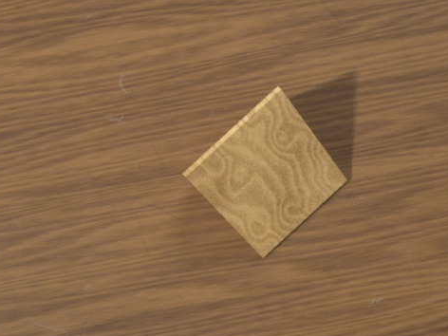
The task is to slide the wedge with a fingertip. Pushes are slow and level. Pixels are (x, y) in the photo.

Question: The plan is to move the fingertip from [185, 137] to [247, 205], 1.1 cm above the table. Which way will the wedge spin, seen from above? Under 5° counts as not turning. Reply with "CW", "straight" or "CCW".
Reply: CCW
